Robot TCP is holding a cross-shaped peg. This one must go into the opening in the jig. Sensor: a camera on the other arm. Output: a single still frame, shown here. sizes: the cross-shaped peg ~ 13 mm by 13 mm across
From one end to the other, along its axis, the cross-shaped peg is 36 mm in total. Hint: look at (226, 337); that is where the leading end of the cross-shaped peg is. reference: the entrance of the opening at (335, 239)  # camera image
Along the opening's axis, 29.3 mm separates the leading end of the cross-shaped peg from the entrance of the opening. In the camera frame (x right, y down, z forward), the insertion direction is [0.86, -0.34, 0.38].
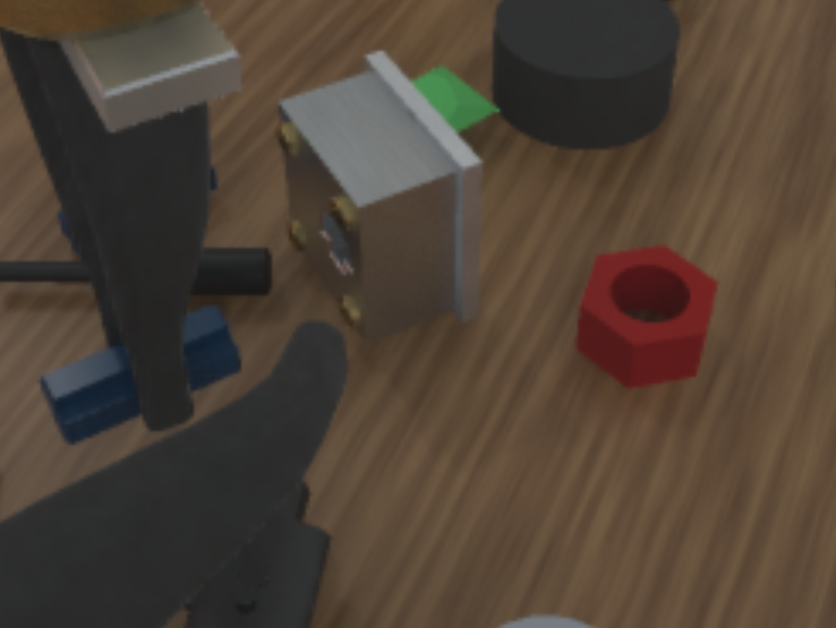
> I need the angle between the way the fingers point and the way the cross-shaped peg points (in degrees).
91 degrees

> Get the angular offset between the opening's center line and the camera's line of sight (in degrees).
74 degrees

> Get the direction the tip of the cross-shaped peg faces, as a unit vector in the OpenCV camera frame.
[0.84, -0.36, 0.41]

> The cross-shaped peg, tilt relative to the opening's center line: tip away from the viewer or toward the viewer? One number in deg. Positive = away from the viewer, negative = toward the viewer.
2

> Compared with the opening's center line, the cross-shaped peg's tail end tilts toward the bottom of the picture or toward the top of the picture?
Down

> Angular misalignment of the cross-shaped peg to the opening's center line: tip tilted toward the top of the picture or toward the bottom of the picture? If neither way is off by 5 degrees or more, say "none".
none

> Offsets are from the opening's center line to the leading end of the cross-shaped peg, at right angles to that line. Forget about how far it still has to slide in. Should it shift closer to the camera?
No

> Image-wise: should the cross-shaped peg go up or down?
Up

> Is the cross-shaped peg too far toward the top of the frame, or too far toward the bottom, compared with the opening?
Too far toward the bottom

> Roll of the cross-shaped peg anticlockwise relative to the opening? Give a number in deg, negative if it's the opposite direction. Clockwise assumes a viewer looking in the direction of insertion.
-1
